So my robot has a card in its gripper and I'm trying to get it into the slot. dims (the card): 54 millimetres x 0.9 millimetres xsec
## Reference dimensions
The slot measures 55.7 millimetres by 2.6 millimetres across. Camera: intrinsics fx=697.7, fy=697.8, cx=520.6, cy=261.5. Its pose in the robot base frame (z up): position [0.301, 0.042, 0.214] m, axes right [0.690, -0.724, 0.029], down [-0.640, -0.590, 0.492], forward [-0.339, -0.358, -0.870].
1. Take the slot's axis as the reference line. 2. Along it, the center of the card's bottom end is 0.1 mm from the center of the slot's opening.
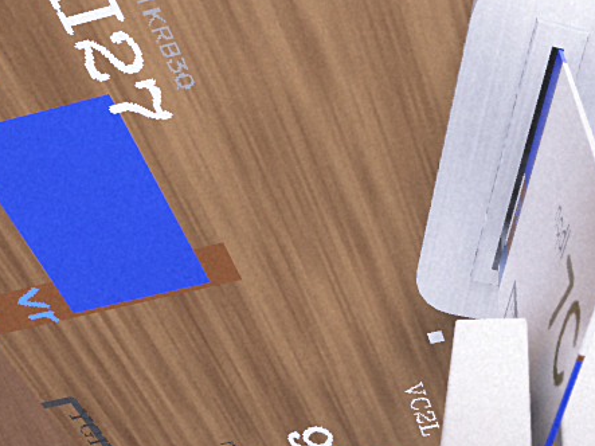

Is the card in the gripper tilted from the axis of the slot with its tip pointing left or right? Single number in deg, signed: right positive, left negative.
0.0

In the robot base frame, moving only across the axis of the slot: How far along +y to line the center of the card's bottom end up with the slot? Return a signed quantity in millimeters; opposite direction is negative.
0.2

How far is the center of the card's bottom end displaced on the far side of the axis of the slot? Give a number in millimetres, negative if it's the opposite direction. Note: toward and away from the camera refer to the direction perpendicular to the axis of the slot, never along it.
-0.4

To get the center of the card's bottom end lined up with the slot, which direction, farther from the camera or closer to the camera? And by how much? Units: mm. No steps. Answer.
0.4 mm farther

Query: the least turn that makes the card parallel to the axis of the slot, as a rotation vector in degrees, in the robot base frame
[0, 0, 0]

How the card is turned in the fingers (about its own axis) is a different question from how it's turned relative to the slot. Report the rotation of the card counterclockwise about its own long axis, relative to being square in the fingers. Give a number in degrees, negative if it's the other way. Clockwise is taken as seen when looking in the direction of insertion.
-14.5

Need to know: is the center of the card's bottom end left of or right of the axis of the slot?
right

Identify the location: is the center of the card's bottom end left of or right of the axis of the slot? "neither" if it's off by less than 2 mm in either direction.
neither

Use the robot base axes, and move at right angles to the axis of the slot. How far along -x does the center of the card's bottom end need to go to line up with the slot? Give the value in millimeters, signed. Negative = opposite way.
0.8
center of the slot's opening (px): (524, 168)
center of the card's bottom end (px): (527, 166)
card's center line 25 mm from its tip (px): (532, 213)
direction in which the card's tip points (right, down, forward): [-0.03, -0.49, 0.87]
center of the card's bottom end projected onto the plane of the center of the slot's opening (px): (527, 166)
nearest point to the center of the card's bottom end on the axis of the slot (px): (524, 168)
